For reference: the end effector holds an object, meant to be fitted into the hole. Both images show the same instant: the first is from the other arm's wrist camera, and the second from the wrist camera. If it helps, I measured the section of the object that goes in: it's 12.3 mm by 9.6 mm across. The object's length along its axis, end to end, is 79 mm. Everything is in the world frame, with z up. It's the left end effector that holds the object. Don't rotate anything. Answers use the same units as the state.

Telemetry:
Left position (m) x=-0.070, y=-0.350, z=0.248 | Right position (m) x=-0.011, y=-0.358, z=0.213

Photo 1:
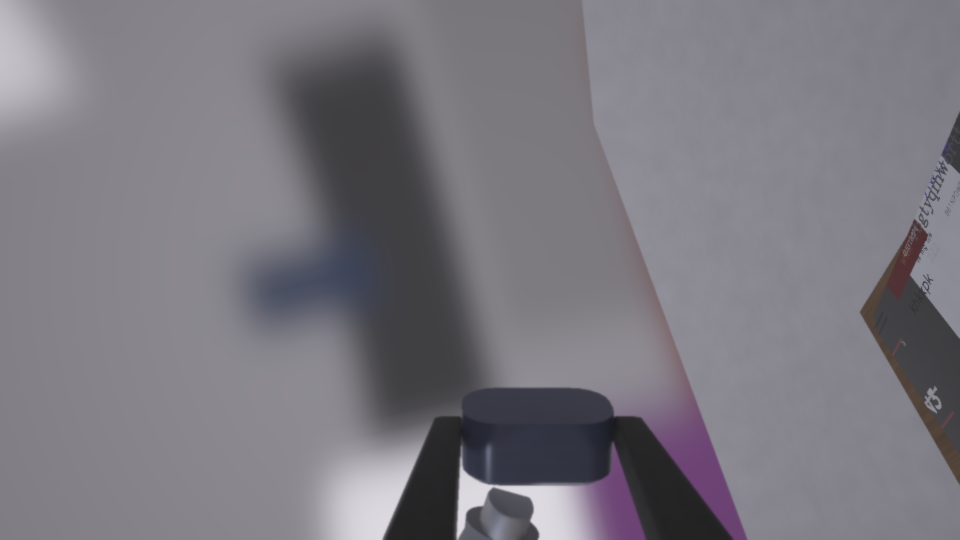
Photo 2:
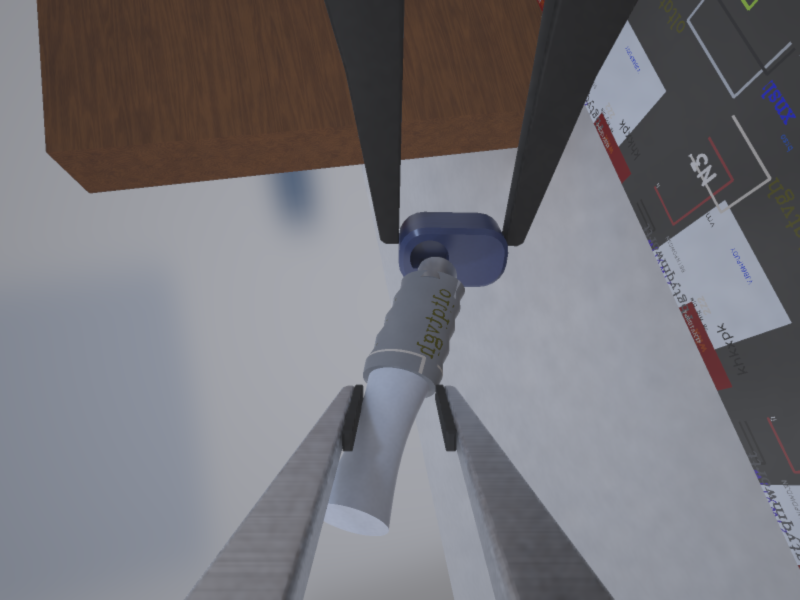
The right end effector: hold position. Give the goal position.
x=-0.011, y=-0.358, z=0.213
